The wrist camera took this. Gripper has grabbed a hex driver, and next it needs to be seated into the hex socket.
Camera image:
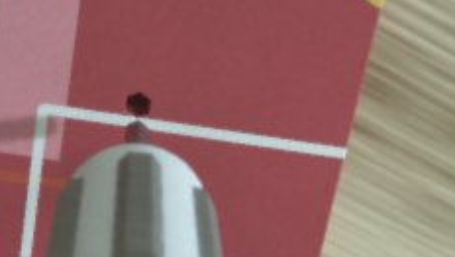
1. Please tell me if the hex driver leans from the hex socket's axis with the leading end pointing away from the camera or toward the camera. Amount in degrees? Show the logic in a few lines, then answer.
If it were straight, the hex driver would be seen about 21° from end-on
It's seen about 14° from end-on
Its tail end leans 21 - 14 = 7° toward the camera, so its leading end points away from the camera
Final answer: Away, 7 degrees
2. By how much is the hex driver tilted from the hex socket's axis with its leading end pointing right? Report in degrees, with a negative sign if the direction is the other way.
0
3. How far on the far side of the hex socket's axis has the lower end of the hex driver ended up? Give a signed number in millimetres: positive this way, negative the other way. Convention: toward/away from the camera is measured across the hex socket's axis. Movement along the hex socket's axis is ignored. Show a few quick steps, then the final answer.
Leading end at [136, 131], hex socket at [137, 105]
Gap along the axis ≈ 8.2 mm
Pushed straight in, it lands at [136, 112]
Its miss has a component of 6.6 px away from the camera
Scale that way ≈ 6.31 px/mm
Offset = 6.6 / 6.31 = 1.0 mm
Final answer: 1.0
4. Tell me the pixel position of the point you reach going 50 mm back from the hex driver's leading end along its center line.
[134, 241]
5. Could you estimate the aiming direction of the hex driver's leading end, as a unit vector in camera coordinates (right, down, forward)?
[-0.01, -0.45, 0.89]
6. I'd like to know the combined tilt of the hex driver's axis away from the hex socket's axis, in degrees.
6 degrees
